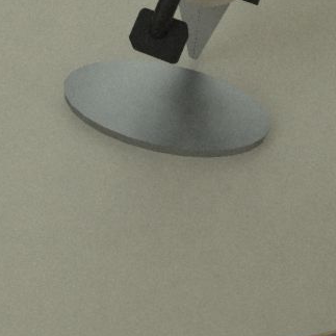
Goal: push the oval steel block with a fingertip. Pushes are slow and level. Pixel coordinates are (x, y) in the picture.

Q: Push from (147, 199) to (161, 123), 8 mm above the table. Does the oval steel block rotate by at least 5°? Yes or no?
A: No

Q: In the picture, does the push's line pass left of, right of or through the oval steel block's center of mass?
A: Through it

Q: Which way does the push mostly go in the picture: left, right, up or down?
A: up
